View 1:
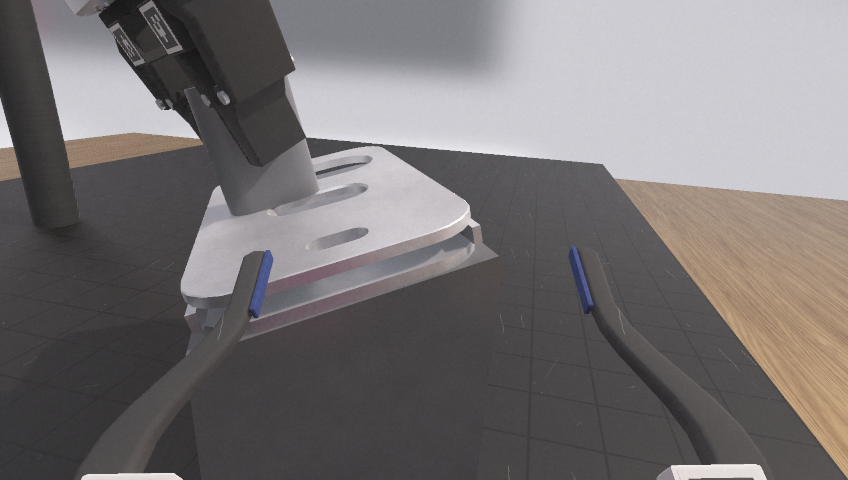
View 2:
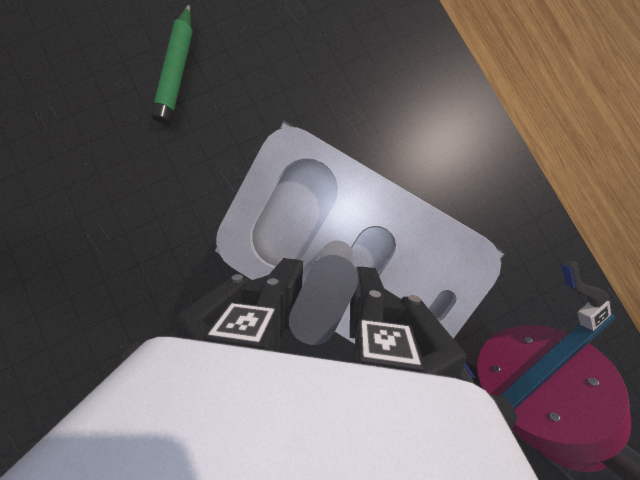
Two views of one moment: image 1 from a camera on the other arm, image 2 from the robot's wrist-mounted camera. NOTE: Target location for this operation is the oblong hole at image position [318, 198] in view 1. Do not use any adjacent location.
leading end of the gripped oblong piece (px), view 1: (276, 200)
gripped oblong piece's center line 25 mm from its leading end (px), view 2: (327, 282)
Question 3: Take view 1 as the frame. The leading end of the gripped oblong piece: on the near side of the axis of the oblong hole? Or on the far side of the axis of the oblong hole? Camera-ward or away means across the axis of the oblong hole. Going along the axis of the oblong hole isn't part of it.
far side
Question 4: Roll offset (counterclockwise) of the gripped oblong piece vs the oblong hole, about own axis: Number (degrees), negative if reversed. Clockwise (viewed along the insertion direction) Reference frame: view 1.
6.2
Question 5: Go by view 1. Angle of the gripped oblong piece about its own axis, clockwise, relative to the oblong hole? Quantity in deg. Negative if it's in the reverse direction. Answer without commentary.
-6.2
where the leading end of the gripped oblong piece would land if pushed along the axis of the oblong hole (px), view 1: (276, 200)
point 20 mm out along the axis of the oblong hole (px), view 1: (305, 153)
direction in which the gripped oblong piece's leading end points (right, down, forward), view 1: [0.18, 0.90, 0.40]
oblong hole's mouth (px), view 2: (366, 259)
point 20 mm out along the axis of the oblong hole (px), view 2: (369, 266)
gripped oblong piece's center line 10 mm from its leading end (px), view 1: (269, 179)
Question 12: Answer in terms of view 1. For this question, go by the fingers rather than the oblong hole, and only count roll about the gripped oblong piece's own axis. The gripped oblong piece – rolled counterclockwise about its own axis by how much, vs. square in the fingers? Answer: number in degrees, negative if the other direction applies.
-19.6
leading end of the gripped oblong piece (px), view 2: (330, 271)
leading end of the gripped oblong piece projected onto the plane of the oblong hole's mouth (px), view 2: (330, 271)
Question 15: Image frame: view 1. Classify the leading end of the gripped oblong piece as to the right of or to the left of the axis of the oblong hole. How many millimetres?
left, 17.7 mm
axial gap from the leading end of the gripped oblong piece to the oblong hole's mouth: 0.2 mm
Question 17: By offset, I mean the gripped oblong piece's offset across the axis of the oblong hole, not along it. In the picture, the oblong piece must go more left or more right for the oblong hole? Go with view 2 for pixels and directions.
More right
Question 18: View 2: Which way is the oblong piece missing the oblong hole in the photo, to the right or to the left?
It's missing it to the left.
